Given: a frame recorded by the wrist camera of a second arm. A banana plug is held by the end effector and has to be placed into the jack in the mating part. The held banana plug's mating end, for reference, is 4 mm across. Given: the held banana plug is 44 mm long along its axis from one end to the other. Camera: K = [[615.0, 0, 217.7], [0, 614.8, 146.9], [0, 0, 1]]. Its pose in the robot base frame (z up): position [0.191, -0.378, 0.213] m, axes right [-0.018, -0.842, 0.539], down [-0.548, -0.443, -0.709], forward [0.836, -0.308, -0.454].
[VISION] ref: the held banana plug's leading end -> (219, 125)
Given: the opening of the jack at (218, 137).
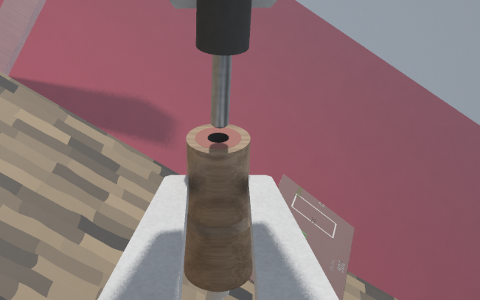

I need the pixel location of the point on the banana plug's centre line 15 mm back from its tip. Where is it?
(222, 59)
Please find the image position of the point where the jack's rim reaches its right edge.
(229, 137)
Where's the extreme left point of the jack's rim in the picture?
(207, 137)
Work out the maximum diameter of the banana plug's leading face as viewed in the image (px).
13
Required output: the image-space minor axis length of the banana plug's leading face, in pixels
6
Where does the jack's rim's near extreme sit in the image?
(218, 143)
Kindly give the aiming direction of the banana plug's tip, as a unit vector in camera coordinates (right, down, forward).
[-0.03, 0.87, 0.50]
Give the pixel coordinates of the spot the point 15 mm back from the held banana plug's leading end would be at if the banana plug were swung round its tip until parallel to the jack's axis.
(219, 59)
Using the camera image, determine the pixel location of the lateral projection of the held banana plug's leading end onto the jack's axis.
(218, 122)
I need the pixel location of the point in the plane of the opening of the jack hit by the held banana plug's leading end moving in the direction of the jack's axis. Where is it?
(219, 140)
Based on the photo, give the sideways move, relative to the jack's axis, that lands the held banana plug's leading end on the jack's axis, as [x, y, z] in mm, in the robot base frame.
[1.3, 0.2, -0.2]
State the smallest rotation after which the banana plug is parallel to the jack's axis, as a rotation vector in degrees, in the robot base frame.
[-2, 1, 0]
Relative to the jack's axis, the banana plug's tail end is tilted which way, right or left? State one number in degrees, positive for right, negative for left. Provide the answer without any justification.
2
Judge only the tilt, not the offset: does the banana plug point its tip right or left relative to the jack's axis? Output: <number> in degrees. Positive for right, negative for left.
-2
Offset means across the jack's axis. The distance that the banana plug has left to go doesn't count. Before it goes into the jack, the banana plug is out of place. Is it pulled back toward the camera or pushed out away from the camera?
Pulled back
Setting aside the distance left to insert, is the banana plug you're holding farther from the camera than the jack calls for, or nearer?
Nearer
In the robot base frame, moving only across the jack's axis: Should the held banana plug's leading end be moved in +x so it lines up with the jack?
Yes
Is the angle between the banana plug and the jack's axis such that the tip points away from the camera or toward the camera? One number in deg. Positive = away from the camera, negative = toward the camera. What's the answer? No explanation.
1
